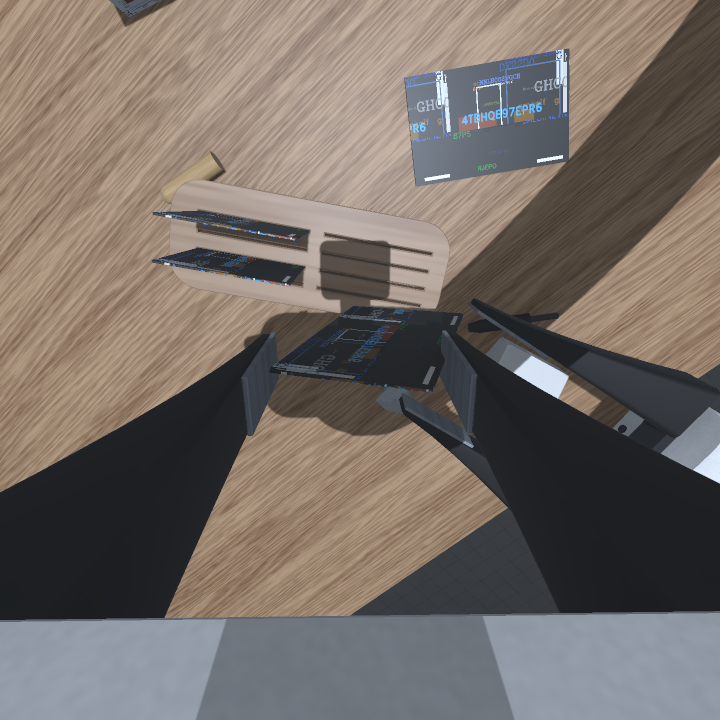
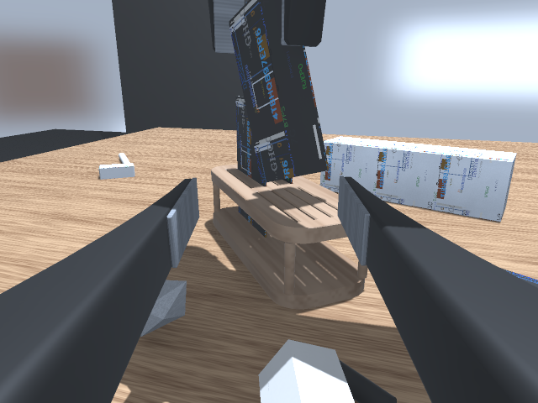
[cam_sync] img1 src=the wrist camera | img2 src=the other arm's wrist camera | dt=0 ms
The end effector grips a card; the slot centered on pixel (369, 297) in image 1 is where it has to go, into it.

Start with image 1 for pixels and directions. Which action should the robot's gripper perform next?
Tilt the card's tail end 19° to the right and 2° toward the top of the picture, pivoting on its tip. Roll it 11° clockwise, as seen from its tail end. Move the card 17.5 mm to the left and 2.7 mm toward the top of the picture. Then guide it straight in.
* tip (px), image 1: [406, 310]
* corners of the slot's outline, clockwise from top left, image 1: [319, 287], [418, 304], [418, 306], [318, 289]
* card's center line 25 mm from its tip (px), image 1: [393, 325]
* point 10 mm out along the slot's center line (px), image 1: [369, 301]
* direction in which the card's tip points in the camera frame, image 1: [0.31, -0.35, 0.88]
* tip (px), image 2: [291, 177]
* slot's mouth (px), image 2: [275, 204]
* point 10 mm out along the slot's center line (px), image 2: [275, 186]
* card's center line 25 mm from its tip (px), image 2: [280, 125]
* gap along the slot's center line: 18.9 mm
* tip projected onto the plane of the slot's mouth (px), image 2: [290, 215]
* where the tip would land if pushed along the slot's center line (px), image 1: [402, 302]
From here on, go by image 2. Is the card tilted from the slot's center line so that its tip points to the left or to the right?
right
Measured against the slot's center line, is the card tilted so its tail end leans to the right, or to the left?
left
